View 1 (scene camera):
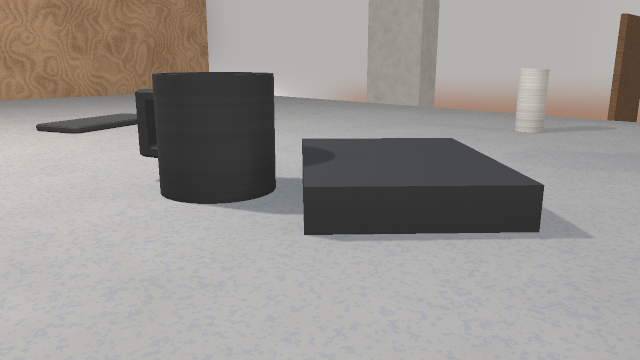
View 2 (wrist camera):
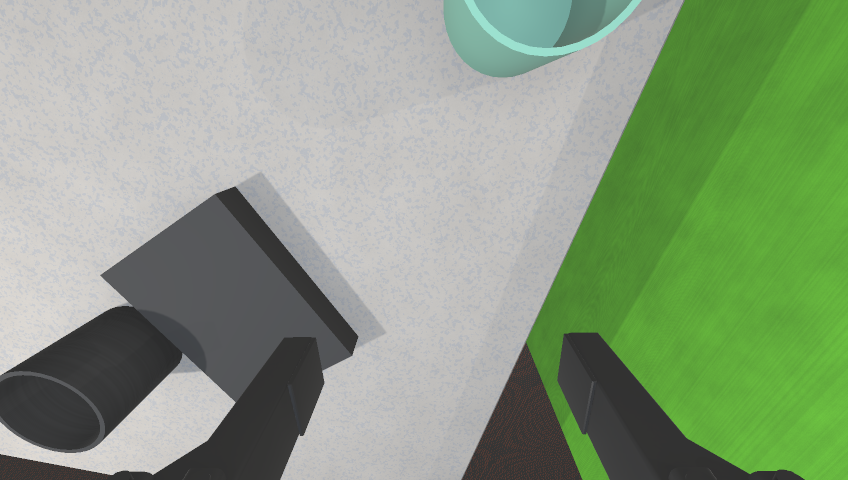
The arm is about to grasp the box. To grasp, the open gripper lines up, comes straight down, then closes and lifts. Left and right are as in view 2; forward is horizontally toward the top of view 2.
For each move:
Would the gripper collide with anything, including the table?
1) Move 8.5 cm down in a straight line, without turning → No.
